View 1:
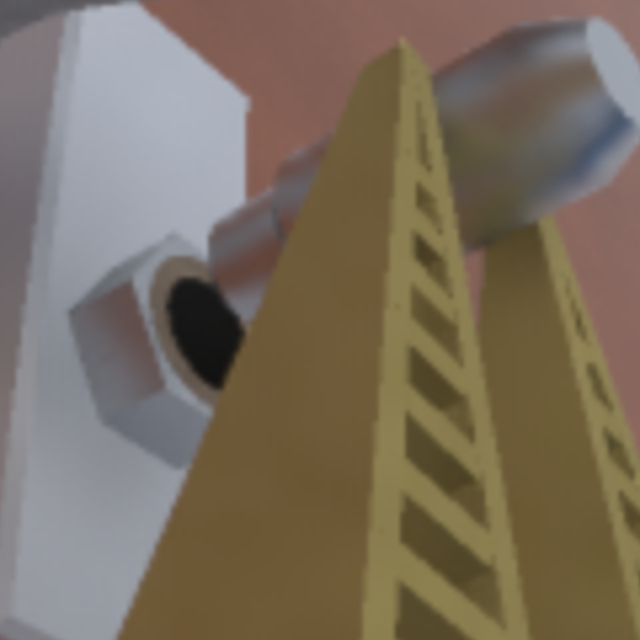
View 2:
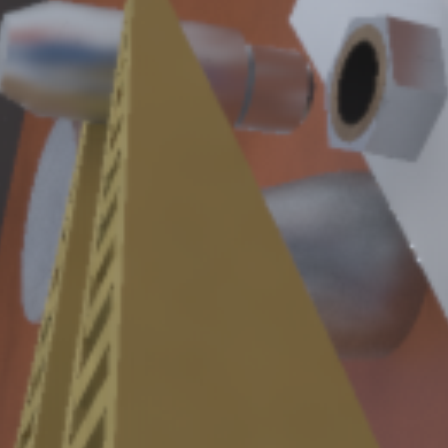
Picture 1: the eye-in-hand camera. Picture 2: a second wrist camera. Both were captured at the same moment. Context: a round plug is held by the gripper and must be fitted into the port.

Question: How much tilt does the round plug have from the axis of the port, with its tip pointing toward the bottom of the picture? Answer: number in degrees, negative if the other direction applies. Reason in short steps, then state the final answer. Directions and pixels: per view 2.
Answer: Tip at (301, 94)
50 mm back along its center line: (13, 53)
If it were straight, that would be at (15, 37)
The difference has a component of 15.9 px toward the bottom of the picture
At about 6.31 px/mm, that's 15.9 / 6.31 = 2.5 mm
Its tail end leans asin(2.5 / 50) = 3° that way, so its tip points toward the top of the picture
Answer: -3
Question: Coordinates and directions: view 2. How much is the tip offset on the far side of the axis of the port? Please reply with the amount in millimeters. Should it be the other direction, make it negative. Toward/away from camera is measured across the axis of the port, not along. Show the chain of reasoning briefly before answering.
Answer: View 2: tip at (301, 94), port at (357, 83)
View 1: tip at (238, 279), port at (209, 334)
Let g be the gap along the axis, d the offset away from view 2's camera, and s the offset downward in view 2
s ≈ 3.8 mm
In view 2 it looks 8.9 mm out along the axis: 0.9 g + 0.45 d - 0.01 s = 8.9
In view 1 it looks -4.0 mm across the axis (down is positive): -0.94 d - 0.34 s = -4.0
Solving: g = 8.5 mm, d = 2.9 mm
Answer: 2.9
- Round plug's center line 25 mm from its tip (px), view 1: (410, 187)
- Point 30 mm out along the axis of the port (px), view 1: (415, 228)
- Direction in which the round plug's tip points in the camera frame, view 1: [-0.77, 0.43, 0.47]
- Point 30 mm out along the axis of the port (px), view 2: (194, 49)
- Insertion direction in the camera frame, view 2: [0.96, 0.19, 0.20]
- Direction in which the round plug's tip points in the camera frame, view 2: [0.97, 0.14, 0.21]
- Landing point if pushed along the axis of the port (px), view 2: (345, 103)
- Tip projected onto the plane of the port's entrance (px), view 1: (183, 309)
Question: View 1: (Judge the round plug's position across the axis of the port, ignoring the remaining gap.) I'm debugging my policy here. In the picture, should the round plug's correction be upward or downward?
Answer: Downward
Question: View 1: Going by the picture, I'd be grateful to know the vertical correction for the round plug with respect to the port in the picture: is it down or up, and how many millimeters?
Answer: Down, 4.1 mm
